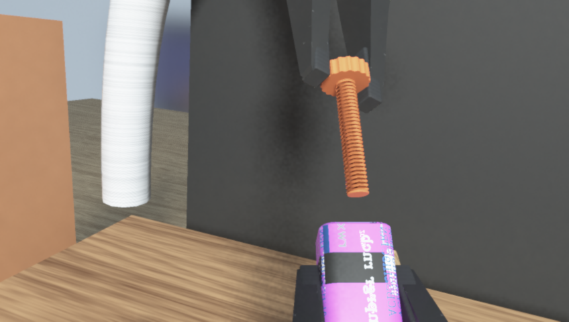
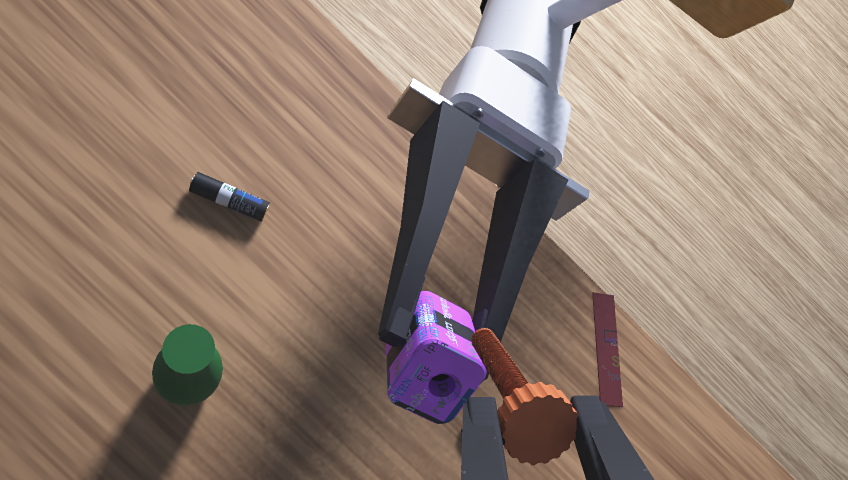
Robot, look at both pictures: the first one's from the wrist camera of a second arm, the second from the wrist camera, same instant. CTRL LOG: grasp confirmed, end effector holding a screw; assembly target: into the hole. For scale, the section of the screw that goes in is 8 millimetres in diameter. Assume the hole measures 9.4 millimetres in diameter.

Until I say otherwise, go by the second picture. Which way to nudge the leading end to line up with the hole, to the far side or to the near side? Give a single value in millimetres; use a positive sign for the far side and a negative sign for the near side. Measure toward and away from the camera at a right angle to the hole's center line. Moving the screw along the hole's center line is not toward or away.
19
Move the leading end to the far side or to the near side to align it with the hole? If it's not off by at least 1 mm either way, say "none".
far side
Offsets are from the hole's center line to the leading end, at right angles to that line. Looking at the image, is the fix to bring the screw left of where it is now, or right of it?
The fix is to bring it left.
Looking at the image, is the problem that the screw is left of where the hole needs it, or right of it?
It's right of it.
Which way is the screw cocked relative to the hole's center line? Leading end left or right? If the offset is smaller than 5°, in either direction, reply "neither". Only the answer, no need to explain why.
left
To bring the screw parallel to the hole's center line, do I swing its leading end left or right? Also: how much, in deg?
7° right
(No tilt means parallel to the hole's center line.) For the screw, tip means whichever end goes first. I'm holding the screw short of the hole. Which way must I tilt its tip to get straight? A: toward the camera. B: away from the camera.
A
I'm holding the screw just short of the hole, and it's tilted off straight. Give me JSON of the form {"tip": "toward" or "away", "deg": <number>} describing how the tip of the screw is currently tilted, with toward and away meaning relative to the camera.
{"tip": "away", "deg": 3}
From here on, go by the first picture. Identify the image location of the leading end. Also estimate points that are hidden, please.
[357, 194]
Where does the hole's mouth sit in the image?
[344, 234]
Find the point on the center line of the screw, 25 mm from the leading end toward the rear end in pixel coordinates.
[350, 129]
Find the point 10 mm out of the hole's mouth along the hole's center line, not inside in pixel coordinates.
[342, 210]
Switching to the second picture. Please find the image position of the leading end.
[482, 339]
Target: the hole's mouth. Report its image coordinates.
[442, 388]
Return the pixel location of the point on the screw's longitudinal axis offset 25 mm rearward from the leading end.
[507, 378]
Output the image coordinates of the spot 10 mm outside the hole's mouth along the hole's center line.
[445, 407]
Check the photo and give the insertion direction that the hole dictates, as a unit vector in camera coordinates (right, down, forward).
[-0.08, -0.37, 0.92]
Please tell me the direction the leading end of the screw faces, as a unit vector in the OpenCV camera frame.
[-0.19, -0.29, 0.94]
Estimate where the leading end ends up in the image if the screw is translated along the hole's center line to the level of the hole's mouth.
[479, 329]
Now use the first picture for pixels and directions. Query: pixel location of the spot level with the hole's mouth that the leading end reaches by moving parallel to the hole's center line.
[359, 210]
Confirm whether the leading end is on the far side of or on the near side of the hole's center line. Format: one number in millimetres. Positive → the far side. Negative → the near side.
-25
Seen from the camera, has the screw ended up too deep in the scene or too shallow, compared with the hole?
Too shallow
